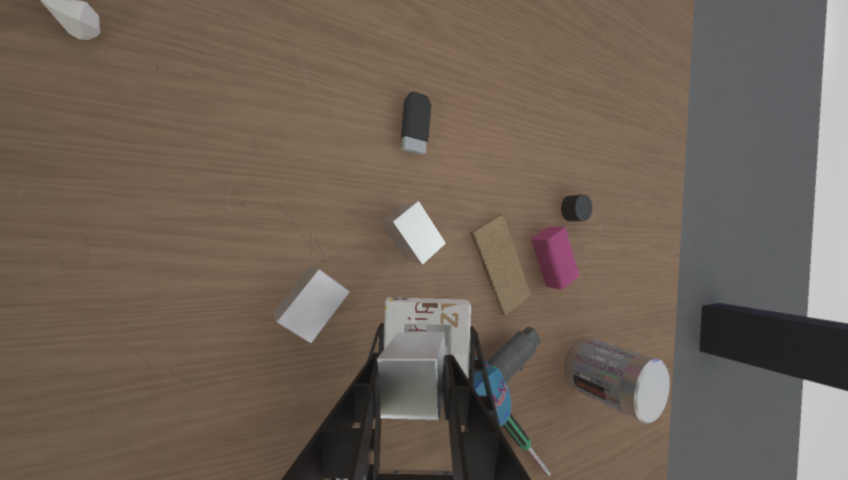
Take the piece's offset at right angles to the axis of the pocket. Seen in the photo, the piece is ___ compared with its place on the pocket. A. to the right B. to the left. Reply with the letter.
B

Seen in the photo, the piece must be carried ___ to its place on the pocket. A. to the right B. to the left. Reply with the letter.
A

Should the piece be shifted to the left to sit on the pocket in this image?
No

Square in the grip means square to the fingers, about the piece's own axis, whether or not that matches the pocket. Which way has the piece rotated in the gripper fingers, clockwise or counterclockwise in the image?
Counterclockwise

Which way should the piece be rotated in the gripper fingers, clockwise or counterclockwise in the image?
Clockwise

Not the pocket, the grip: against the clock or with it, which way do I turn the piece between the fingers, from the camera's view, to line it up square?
with

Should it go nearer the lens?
No

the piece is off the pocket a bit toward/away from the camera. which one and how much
toward, 2 mm

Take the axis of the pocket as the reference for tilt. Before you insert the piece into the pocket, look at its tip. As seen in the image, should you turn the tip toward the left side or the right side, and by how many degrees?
The left side, 9 degrees

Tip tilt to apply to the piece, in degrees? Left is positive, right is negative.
+9°

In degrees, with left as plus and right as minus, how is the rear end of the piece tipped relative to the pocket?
+9°

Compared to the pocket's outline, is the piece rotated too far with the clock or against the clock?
against
